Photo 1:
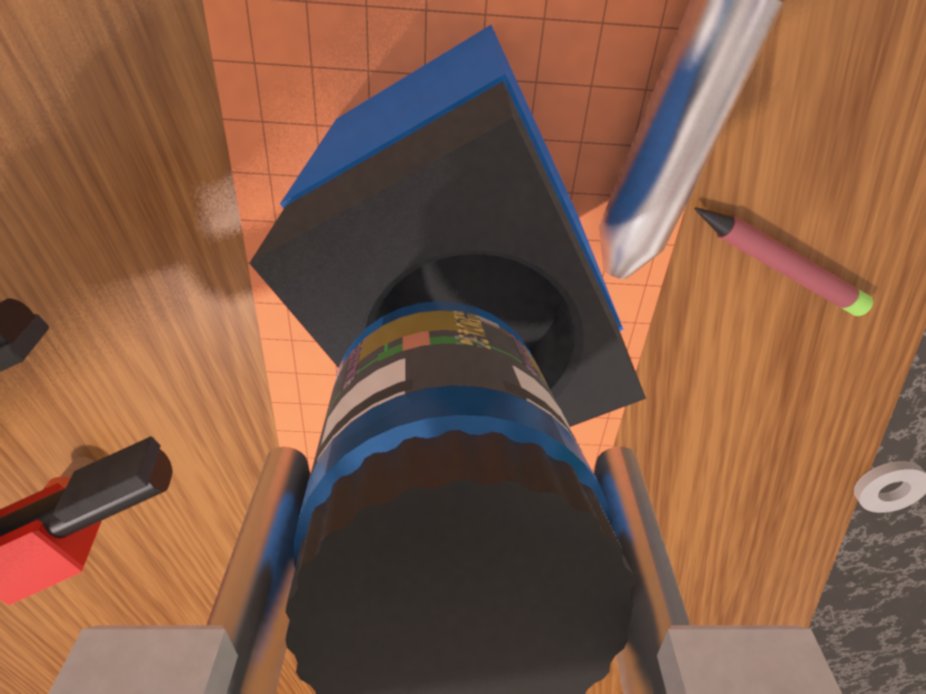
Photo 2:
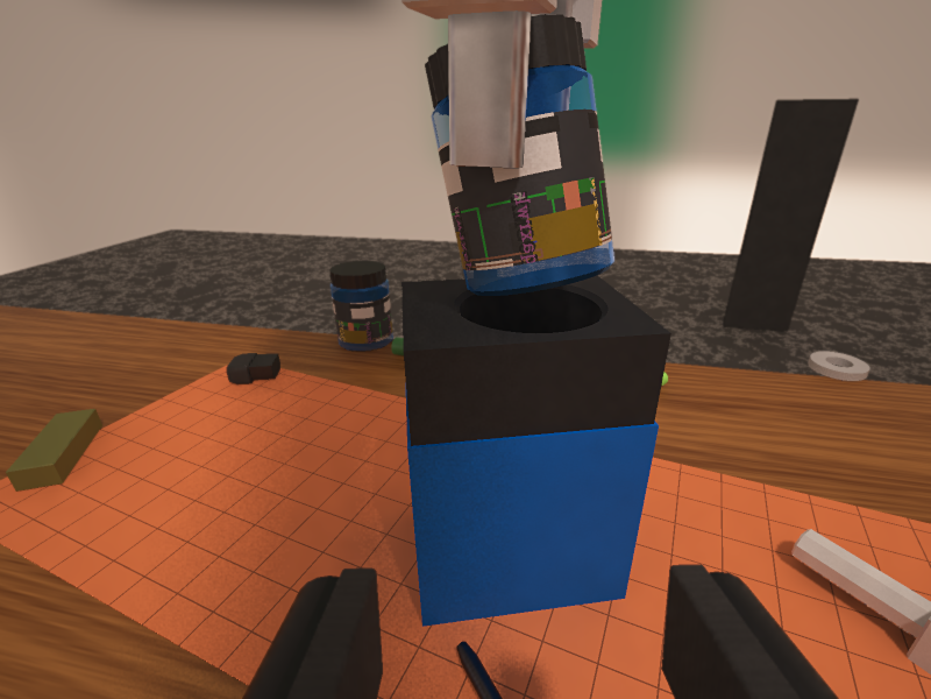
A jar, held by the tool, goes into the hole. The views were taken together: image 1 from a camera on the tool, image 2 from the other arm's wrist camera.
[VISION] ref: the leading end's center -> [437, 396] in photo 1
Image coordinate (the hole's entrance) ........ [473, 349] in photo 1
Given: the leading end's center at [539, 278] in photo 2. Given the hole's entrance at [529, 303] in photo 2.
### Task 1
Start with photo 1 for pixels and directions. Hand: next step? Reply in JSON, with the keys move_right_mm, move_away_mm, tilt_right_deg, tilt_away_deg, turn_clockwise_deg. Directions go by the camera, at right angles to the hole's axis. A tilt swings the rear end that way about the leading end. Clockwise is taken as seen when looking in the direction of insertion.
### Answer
{"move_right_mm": 9.1, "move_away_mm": -5.5, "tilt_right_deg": -5, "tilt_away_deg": 14, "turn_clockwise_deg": 0}
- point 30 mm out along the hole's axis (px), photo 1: [475, 429]
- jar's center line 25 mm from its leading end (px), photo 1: [444, 449]
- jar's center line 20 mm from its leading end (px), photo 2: [529, 220]
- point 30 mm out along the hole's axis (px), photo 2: [533, 222]
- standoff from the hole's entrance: 12.7 mm
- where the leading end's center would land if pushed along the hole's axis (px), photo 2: [537, 313]
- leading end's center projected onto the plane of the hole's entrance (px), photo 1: [439, 365]
